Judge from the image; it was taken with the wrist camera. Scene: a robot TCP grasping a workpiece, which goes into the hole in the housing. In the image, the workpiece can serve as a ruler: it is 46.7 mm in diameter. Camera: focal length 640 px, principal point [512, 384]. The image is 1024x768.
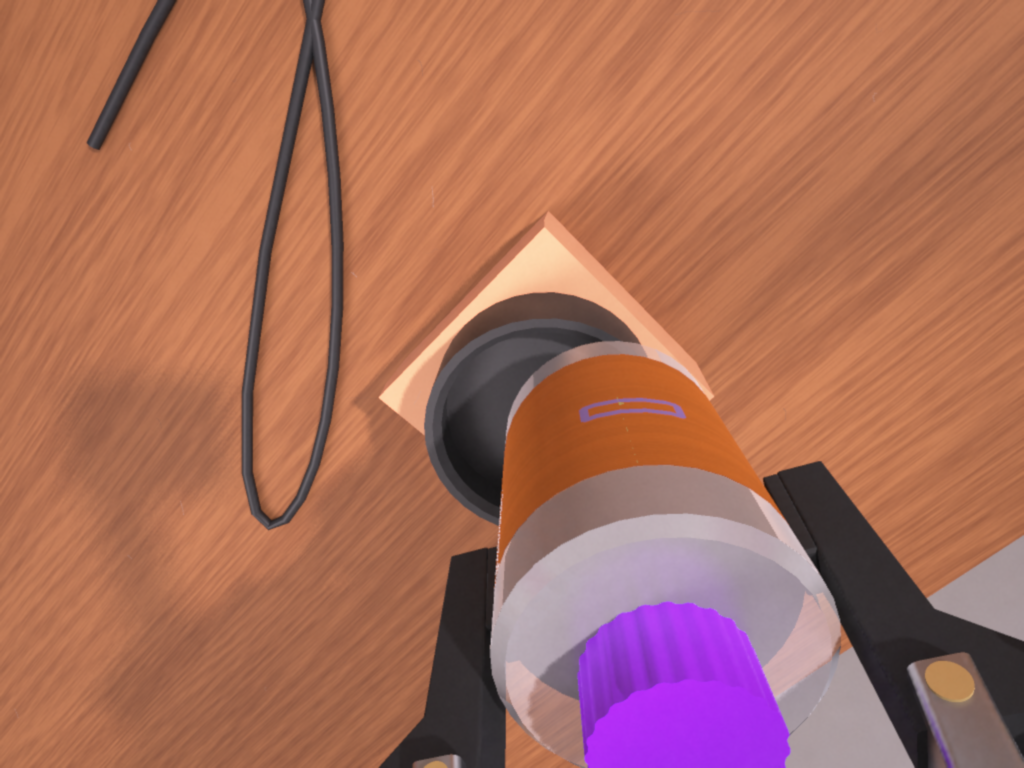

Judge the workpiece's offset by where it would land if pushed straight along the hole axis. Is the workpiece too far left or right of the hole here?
right
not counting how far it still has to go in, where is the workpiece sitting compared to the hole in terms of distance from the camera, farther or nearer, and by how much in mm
nearer, 4 mm
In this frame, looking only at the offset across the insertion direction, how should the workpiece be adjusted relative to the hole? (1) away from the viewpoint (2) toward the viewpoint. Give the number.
1
